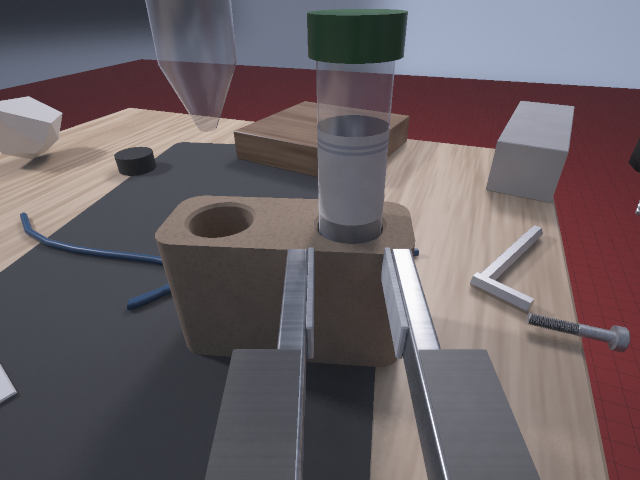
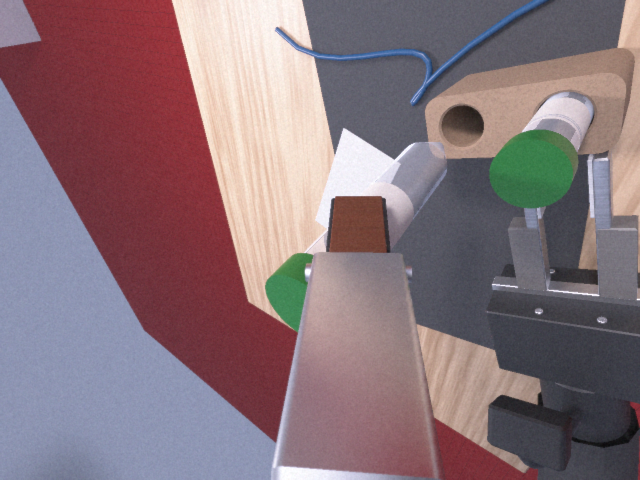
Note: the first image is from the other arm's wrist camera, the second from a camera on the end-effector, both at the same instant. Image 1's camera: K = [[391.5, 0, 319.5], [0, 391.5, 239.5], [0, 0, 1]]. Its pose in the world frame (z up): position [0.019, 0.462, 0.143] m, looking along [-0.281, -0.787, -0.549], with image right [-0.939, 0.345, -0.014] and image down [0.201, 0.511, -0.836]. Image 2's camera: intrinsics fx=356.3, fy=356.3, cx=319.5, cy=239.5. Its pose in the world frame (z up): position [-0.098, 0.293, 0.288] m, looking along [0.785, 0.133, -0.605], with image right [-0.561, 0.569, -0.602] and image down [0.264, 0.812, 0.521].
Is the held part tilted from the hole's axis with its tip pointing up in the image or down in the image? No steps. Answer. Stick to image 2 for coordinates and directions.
Up

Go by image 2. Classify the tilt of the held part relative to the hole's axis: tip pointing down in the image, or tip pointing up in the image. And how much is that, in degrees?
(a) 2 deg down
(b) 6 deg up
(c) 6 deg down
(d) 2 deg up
d

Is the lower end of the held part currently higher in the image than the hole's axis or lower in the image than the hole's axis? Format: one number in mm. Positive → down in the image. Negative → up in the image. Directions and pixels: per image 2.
-1.3
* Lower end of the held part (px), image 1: (207, 128)
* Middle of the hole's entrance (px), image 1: (220, 218)
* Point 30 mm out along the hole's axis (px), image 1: (208, 149)
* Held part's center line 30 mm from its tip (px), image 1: (194, 37)
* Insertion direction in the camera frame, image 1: [0.01, 0.84, 0.55]
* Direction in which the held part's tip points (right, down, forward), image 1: [-0.03, 0.80, 0.59]
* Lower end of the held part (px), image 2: (438, 147)
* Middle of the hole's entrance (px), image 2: (461, 127)
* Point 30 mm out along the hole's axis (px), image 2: (442, 144)
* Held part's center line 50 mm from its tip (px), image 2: (401, 189)
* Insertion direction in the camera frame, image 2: [0.60, -0.52, 0.61]
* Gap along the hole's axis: 37.4 mm
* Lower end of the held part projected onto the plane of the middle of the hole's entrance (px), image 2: (462, 125)
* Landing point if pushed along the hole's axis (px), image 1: (223, 217)

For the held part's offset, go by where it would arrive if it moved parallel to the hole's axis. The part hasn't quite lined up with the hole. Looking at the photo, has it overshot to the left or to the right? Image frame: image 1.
It has overshot to the right.

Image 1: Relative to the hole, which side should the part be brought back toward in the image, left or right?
Left
